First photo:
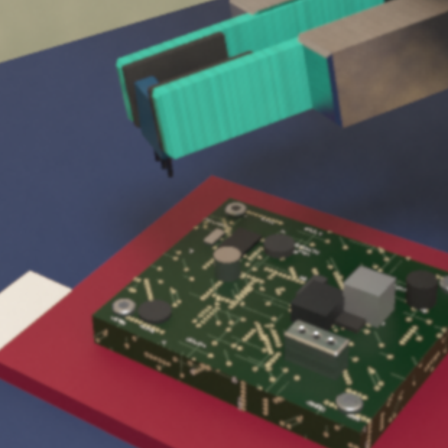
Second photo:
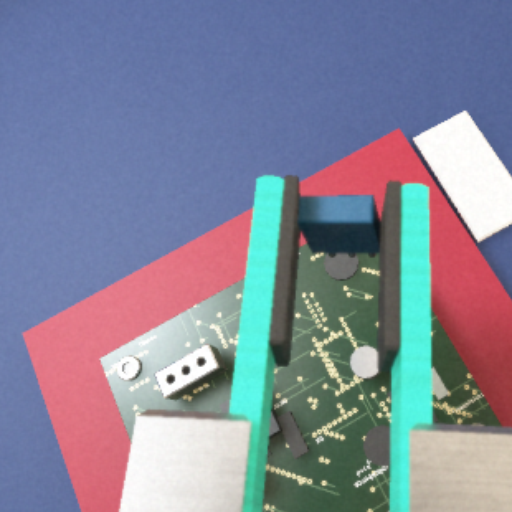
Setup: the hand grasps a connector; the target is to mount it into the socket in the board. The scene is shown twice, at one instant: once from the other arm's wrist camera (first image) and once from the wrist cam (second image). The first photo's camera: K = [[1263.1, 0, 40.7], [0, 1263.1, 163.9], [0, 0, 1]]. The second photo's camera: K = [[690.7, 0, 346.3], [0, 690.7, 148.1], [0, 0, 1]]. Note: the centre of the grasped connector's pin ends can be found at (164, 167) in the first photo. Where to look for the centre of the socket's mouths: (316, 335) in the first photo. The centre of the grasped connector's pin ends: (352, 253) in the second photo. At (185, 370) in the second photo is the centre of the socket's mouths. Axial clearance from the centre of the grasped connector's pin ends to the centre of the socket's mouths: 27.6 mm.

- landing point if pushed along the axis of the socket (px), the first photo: (169, 267)
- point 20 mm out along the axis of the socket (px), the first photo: (317, 260)
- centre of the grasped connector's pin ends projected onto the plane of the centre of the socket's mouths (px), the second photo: (363, 286)

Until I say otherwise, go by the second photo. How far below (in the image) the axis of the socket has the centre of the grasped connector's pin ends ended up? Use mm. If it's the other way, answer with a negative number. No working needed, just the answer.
-16.6
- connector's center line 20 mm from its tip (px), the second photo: (335, 209)

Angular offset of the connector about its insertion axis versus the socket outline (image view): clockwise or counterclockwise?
clockwise

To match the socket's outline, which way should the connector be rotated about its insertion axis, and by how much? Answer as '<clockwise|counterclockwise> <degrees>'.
counterclockwise 31

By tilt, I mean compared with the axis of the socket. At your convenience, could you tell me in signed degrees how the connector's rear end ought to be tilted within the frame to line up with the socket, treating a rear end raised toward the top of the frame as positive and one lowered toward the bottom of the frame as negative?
-5°

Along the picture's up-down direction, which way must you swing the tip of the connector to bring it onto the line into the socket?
Upward
